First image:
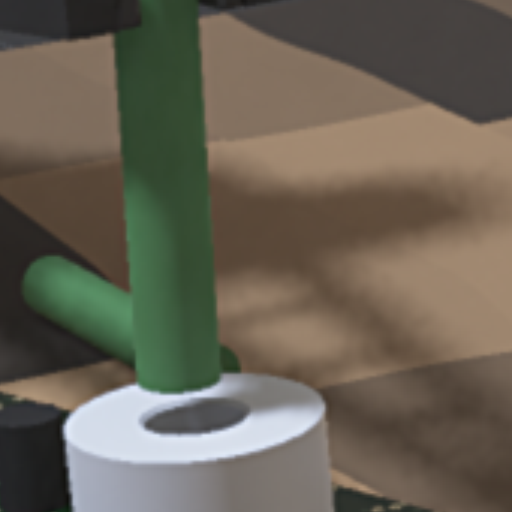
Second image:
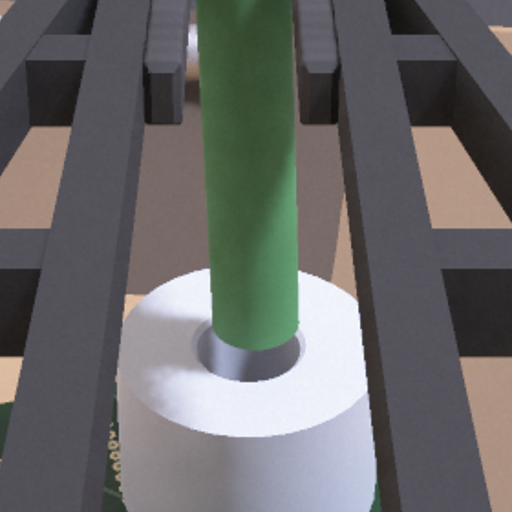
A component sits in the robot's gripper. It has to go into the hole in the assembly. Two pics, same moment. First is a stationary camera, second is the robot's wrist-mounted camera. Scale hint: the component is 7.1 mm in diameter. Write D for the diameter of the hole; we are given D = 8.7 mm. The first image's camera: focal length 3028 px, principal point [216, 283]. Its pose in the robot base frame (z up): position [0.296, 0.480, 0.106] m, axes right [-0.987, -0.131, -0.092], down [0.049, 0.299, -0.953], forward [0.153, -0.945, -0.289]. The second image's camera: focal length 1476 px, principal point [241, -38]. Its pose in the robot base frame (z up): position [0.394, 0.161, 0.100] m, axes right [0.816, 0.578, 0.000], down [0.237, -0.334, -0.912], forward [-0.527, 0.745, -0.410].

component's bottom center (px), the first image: [179, 380]
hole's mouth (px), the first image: [194, 416]
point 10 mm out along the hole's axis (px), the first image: [183, 303]
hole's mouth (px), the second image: [248, 343]
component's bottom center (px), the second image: [255, 322]
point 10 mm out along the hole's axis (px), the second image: [248, 243]
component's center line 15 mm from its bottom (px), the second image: [249, 164]
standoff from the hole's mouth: 3.0 mm
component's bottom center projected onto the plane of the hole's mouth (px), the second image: [255, 351]
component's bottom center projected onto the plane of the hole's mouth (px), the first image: [182, 414]
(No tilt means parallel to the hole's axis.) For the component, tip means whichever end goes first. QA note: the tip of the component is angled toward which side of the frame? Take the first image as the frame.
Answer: Left
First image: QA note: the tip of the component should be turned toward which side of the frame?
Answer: Right
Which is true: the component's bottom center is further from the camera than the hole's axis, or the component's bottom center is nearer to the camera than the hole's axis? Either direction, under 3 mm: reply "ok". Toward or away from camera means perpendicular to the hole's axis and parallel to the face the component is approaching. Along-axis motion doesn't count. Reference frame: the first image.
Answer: ok
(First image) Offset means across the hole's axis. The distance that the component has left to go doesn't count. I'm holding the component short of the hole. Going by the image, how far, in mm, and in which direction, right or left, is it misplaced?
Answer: 1.0 mm, left
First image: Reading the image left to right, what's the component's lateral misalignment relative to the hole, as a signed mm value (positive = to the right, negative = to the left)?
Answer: -1.0 mm
